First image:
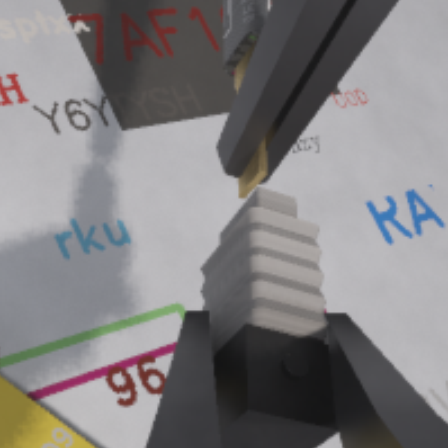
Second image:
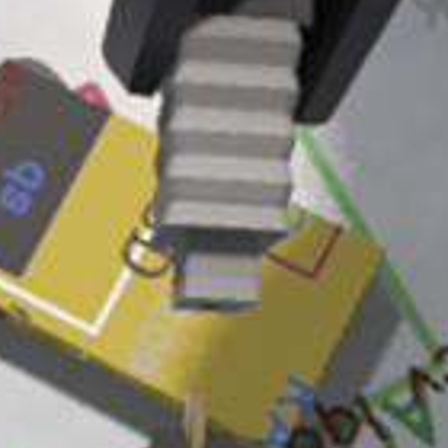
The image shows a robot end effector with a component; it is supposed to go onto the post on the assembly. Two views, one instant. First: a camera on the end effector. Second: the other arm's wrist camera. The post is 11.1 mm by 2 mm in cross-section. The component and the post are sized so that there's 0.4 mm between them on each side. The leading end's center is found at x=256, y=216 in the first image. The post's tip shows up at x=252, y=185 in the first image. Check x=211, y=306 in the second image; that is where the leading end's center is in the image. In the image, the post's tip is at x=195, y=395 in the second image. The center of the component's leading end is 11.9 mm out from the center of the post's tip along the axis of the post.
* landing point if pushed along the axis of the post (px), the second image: x=209, y=394
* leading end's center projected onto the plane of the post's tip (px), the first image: x=255, y=173
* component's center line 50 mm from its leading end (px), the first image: x=265, y=424
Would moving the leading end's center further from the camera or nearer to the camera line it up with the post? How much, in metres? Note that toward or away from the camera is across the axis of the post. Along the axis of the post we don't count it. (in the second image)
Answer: further, 0.0037 m
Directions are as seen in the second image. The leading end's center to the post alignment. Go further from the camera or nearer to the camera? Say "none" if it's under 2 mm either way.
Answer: further
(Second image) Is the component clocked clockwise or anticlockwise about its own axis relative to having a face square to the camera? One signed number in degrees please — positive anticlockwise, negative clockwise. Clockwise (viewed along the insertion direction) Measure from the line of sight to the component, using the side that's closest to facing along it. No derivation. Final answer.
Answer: +7
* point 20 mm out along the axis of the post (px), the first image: x=255, y=257
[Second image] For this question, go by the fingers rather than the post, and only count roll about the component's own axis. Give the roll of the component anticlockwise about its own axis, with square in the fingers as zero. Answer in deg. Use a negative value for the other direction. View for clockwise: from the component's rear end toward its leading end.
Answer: -24
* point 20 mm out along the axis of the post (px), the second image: x=199, y=251
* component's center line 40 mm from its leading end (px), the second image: x=228, y=16
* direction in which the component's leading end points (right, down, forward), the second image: [-0.06, 1.00, -0.05]
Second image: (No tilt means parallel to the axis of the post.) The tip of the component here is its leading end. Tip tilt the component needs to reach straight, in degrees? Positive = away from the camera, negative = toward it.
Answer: -2°
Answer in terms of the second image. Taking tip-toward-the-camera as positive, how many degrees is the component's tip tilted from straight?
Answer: -2 degrees
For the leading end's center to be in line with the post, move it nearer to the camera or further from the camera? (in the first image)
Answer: further
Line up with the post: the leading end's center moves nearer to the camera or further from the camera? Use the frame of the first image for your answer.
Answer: further
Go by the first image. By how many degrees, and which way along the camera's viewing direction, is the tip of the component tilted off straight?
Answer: 3° away from the camera
